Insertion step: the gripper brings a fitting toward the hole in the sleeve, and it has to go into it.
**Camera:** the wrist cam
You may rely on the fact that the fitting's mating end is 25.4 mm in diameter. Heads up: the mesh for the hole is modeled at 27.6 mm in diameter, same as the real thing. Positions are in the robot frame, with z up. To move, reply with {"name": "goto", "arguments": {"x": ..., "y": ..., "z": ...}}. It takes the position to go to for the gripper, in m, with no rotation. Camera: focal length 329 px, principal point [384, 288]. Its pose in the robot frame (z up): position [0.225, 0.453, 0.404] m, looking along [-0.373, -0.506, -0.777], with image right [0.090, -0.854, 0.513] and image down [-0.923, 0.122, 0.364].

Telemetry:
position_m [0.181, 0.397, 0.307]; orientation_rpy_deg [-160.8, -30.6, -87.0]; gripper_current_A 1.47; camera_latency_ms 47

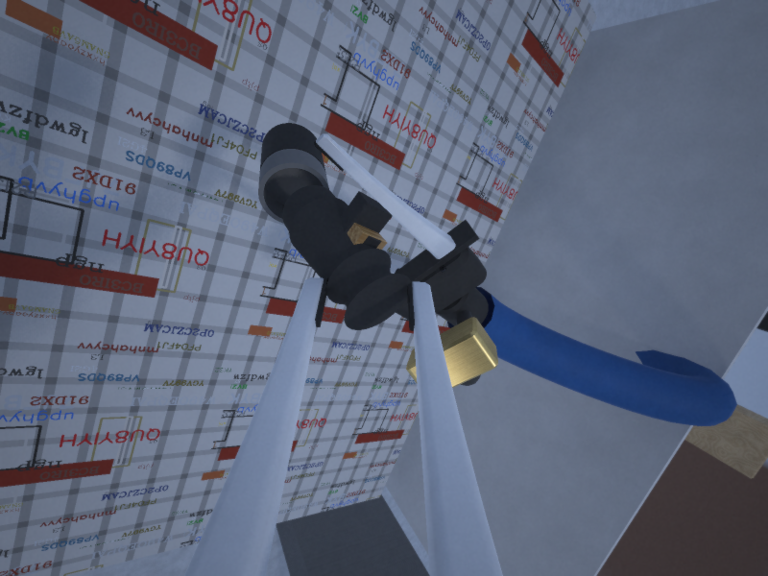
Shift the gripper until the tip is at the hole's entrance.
{"name": "goto", "arguments": {"x": 0.185, "y": 0.400, "z": 0.297}}
